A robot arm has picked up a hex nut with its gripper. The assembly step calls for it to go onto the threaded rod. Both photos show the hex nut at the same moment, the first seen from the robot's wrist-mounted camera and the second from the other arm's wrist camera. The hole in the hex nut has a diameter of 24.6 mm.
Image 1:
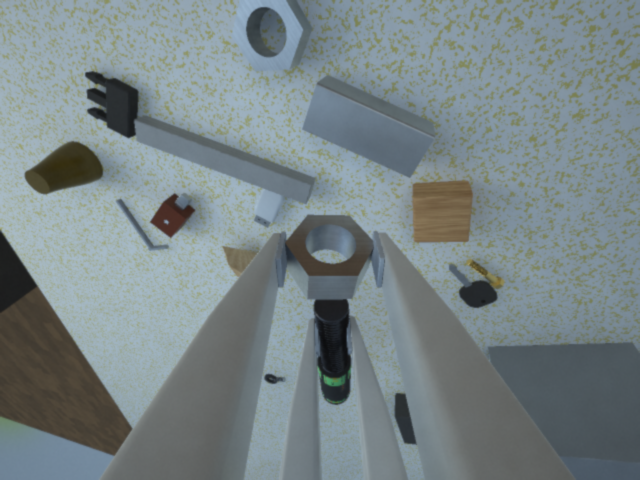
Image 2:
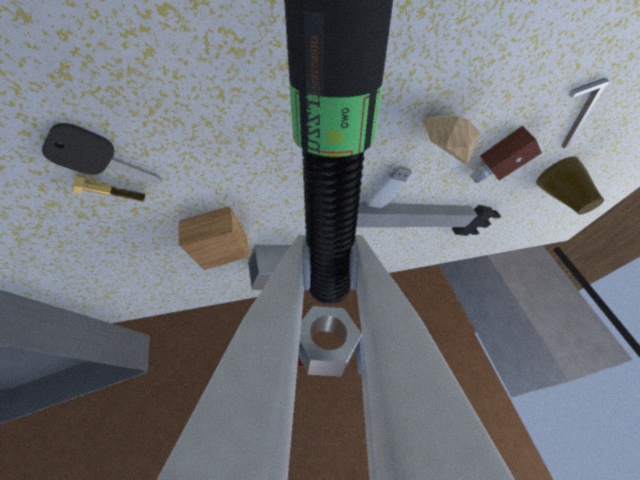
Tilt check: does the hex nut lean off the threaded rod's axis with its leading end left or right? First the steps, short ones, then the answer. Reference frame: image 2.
Leading end at (328, 332)
20 mm back along its center line: (324, 347)
If it were straight, that would be at (328, 346)
The difference has a component of 3.2 px left
At about 1.44 px/mm, that's 3.2 / 1.44 = 2.2 mm
Its rear end leans asin(2.2 / 20) = 6° that way, so its leading end points right
Final answer: Right
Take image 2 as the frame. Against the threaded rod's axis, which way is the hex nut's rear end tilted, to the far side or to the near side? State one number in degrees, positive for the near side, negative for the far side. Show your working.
Leading end at (328, 332)
20 mm back along its center line: (324, 347)
If it were straight, that would be at (328, 346)
The difference has a component of 0.8 px to the near side
At about 1.38 px/mm, that's 0.8 / 1.38 = 0.6 mm
Its rear end leans asin(0.6 / 20) = 2° that way, so its leading end points to the far side
Final answer: +2
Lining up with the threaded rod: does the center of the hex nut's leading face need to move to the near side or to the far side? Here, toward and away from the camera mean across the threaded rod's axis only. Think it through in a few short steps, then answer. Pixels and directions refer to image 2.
Image 2: leading end at (328, 332), threaded rod at (328, 287)
Image 1: leading end at (327, 267), threaded rod at (331, 305)
Let g be the gap along the axis, d the offset away from image 2's camera, and s the offset to the right in image 2
s ≈ 0.9 mm
In image 2 it looks 28.9 mm out along the axis: 0.59 g - 0.81 d = 28.9
In image 1 it looks 19.7 mm out along the axis: 0.5 g + 0.87 d - 0.04 s = 19.7
Solving: g = 44.8 mm, d = -3.1 mm
Final answer: Far side
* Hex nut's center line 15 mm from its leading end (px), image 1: (329, 249)
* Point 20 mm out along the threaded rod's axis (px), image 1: (330, 288)
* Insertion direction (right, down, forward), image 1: [0.05, 0.70, 0.72]
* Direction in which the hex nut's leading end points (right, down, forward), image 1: [-0.07, 0.68, 0.73]
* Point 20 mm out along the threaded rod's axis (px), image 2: (328, 306)
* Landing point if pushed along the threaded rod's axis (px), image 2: (330, 291)
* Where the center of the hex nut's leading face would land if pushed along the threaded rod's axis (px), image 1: (330, 309)
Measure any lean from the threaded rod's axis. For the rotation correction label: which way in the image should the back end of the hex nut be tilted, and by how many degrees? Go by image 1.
Left, 6°
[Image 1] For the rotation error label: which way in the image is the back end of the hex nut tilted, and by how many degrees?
Right, 6°
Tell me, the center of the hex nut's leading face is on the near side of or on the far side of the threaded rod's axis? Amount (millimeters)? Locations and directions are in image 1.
3.1 mm to the near side
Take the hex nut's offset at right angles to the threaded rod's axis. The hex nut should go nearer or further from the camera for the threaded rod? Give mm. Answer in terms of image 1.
Further, 3.1 mm.
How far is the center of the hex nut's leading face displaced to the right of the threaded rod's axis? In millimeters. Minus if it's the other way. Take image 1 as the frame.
-0.7
